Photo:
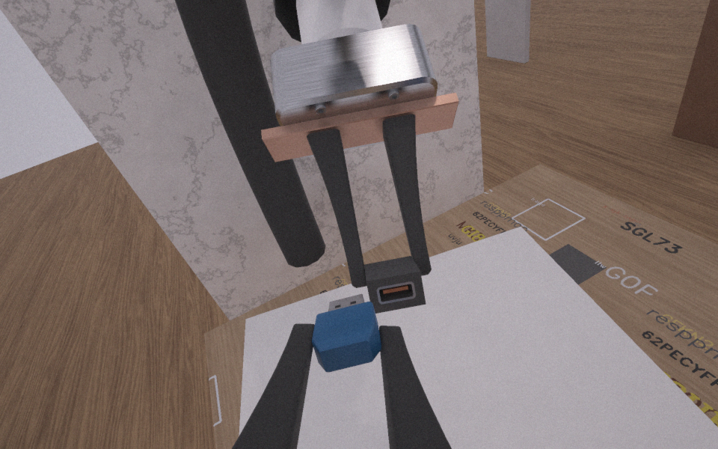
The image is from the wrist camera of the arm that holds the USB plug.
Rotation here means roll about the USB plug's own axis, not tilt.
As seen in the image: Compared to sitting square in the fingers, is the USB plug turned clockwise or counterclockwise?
Counterclockwise
